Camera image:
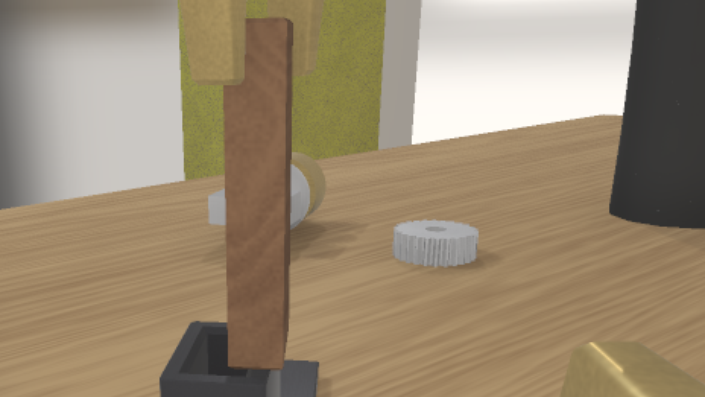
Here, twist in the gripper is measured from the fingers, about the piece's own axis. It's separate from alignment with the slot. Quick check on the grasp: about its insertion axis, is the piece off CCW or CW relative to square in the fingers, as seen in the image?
CCW

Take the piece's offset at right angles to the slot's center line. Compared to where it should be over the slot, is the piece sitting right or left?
right

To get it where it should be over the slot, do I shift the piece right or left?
left

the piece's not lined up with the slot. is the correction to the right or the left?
to the left
